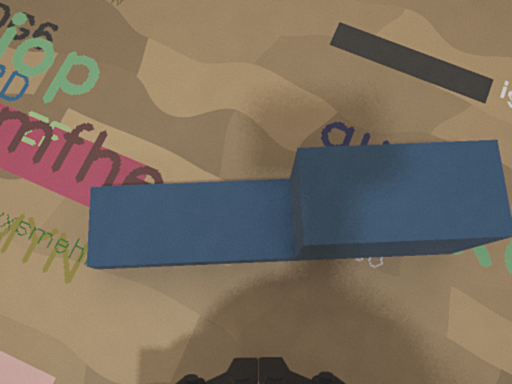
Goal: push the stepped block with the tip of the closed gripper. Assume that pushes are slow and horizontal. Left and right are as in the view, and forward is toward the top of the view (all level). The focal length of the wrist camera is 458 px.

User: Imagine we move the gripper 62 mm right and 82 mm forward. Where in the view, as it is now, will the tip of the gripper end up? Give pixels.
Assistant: (417, 149)

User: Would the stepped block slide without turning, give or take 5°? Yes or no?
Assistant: No

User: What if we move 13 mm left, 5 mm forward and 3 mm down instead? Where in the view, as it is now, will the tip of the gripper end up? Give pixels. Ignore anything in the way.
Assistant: (220, 358)

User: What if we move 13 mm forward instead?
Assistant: (258, 337)

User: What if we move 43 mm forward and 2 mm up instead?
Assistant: (258, 250)
